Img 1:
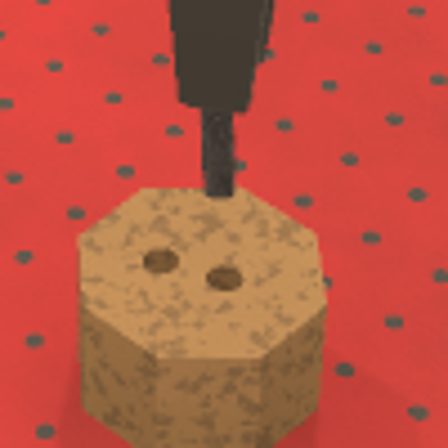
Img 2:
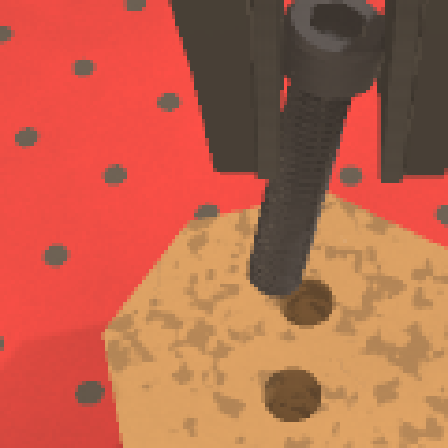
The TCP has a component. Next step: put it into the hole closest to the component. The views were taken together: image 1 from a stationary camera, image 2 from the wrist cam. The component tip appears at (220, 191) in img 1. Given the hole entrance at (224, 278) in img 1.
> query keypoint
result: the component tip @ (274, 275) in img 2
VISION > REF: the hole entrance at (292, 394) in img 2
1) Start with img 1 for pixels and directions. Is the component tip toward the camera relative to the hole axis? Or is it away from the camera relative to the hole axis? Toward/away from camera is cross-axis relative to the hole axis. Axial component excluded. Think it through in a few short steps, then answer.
Img 1: tip at (220, 191), hole at (224, 278)
Img 2: tip at (274, 275), hole at (292, 394)
Let g be the gap along the axis, d the offset away from img 1's camera, and s the offset to the right in img 1
s ≈ -1.7 mm
In img 1 it looks 15.6 mm out along the axis: 0.71 g + 0.71 d = 15.6
In img 2 it looks -1.9 mm across the axis (right is positive): 0.99 d + 0.14 s = -1.9
Solving: g = 23.7 mm, d = -1.7 mm
Answer: toward
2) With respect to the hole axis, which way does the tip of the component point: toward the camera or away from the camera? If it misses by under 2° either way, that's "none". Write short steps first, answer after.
If it were straight, the component would be seen about 47° from end-on
It's seen about 57° from end-on
Its top leans 57 - 47 = 10° away from the camera, so its tip points toward the camera
Answer: toward
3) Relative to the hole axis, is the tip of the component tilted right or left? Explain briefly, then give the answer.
Tip at (220, 191)
10 mm back along its center line: (218, 144)
If it were straight, that would be at (222, 150)
The difference has a component of 4.2 px left
At about 5.66 px/mm, that's 4.2 / 5.66 = 0.7 mm
Its top leans asin(0.7 / 10) = 4° that way, so its tip points right
Answer: right
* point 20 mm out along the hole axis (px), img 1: (228, 200)
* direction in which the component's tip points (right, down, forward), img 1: [0.11, 0.89, 0.45]
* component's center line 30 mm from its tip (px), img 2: (325, 68)
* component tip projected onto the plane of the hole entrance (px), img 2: (275, 383)
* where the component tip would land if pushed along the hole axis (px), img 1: (215, 284)
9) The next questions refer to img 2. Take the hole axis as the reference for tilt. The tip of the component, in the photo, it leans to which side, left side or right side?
left
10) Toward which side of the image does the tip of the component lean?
Left
